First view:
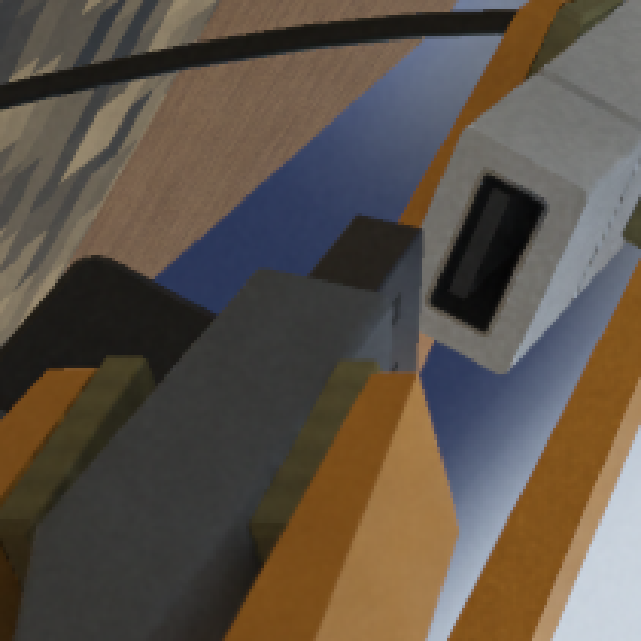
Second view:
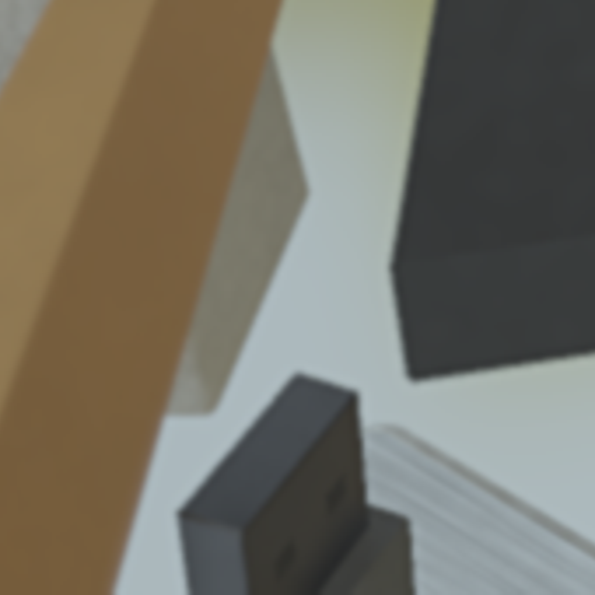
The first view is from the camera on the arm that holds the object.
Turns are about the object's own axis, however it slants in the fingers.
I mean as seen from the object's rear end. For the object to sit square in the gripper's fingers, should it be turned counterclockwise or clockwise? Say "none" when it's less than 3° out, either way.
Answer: counterclockwise

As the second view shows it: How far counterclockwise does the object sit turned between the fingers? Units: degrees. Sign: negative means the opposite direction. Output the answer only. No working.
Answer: +13

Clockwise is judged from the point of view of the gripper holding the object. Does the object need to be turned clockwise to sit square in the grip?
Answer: no

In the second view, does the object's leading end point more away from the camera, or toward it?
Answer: toward
